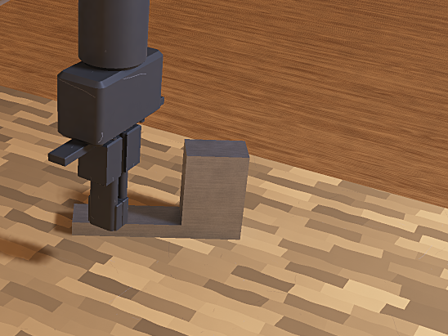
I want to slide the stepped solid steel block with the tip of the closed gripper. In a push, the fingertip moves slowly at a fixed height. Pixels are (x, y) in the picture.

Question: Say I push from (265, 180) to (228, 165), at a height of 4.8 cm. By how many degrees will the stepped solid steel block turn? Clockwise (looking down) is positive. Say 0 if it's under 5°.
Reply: -19
